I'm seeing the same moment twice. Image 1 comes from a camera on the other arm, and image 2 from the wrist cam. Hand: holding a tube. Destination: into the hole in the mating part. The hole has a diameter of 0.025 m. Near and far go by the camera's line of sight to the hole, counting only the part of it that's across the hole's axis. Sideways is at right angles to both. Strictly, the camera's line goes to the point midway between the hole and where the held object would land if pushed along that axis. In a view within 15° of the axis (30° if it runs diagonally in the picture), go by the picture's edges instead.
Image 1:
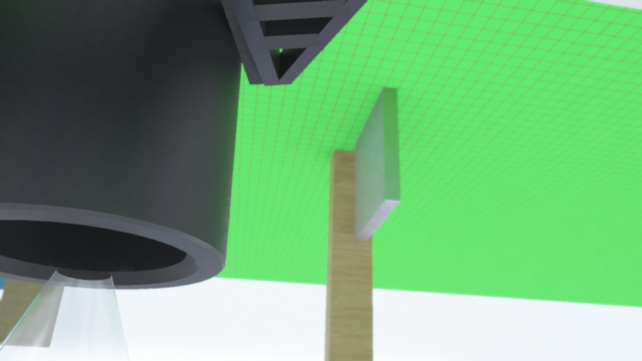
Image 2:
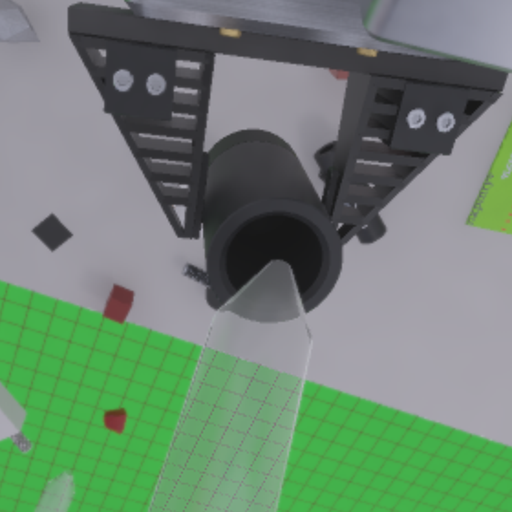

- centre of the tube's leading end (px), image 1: [84, 272]
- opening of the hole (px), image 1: [77, 259]
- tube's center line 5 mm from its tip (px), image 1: [75, 313]
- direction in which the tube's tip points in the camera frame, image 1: [0.22, -0.98, -0.01]
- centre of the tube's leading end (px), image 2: [279, 268]
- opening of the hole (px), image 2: [274, 264]
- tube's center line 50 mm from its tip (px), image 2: [232, 440]
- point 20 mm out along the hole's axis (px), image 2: [286, 302]
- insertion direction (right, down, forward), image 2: [-0.06, -0.54, 0.84]
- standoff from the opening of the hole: 1.5 mm
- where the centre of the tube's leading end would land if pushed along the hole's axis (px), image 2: [278, 265]
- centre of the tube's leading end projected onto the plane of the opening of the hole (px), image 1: [87, 260]
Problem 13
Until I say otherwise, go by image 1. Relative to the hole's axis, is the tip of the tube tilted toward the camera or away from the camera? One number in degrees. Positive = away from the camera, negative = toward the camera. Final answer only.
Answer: -28
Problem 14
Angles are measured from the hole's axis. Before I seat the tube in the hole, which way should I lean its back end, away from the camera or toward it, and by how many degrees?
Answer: Toward the camera, by 28 degrees.
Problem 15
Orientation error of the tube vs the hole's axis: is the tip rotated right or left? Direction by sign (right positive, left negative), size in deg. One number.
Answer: 1
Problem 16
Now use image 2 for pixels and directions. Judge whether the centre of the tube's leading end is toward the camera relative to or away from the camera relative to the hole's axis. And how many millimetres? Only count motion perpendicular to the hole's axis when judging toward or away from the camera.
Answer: away, 0.7 mm
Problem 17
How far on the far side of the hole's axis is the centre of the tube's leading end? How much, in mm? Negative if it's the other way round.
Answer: 0.7
